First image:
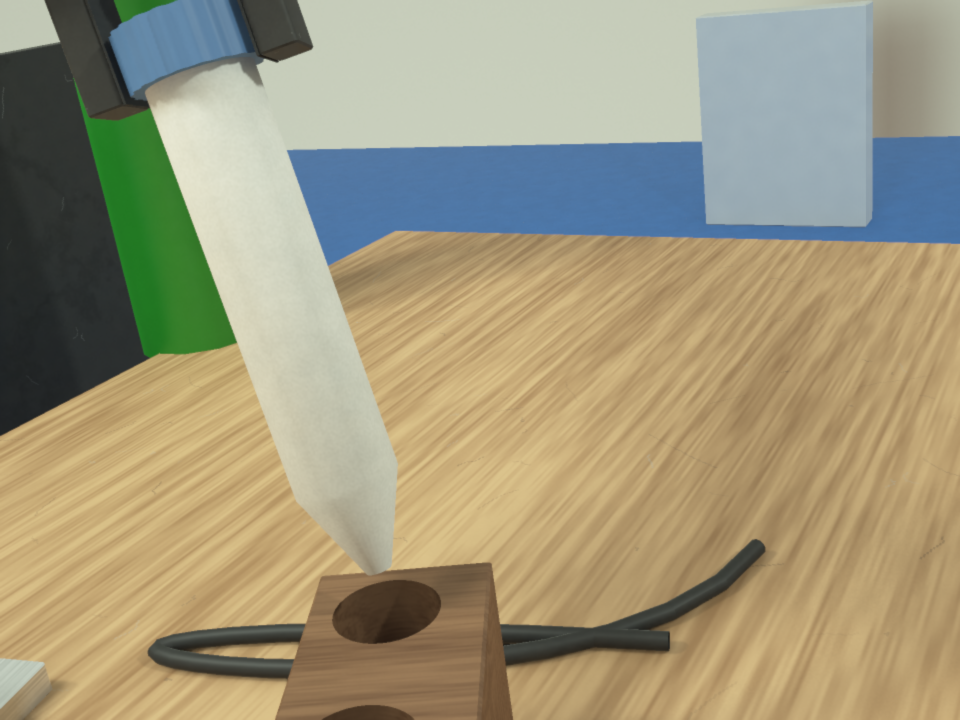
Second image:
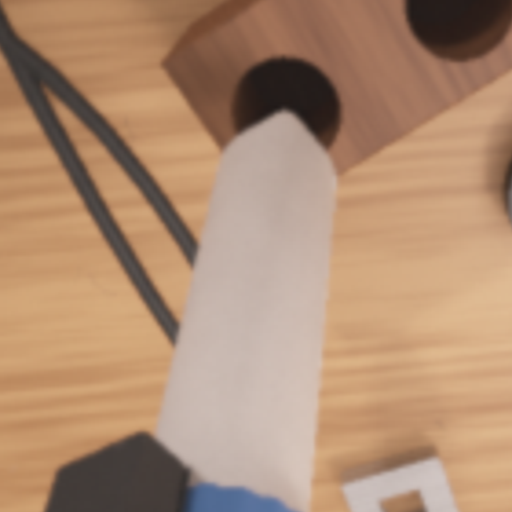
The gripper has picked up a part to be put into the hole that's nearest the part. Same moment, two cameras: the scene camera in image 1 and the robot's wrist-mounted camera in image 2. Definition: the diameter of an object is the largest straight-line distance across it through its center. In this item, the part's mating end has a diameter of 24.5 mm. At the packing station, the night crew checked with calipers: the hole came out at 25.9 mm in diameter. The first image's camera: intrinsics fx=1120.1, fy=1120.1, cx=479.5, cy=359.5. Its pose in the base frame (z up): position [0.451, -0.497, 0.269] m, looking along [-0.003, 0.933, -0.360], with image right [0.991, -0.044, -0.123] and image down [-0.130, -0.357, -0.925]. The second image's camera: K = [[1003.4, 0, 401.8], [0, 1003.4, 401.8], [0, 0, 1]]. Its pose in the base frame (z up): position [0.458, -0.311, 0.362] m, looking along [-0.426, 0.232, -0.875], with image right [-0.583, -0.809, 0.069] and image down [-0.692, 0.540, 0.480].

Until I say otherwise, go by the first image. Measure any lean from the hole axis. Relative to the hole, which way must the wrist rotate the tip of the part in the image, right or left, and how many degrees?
Left, 9 degrees
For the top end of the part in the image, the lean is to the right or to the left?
left
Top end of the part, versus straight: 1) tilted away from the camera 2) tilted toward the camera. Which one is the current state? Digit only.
1
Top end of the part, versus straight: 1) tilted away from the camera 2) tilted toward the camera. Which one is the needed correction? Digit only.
2
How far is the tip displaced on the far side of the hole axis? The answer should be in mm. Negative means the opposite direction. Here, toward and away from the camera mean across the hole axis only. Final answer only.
-0.2
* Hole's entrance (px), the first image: x=386, y=610
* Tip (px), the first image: x=379, y=569
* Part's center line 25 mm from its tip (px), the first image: x=342, y=469
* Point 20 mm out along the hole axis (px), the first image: x=373, y=536
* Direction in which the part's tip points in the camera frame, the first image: [0.32, 0.94, 0.14]
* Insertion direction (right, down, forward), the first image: [0.12, 0.92, 0.36]
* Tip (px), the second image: x=285, y=124
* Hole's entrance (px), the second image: x=286, y=113
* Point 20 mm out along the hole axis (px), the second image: x=283, y=134
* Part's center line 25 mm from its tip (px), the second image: x=275, y=187
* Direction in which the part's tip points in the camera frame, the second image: [0.00, -0.71, 0.70]
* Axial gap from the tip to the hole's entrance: 11.4 mm
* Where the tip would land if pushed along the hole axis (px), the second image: x=287, y=112
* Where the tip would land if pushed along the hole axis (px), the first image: x=386, y=610
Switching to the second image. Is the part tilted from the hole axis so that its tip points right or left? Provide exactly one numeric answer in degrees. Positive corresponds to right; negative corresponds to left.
4
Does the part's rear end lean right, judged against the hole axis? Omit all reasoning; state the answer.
No
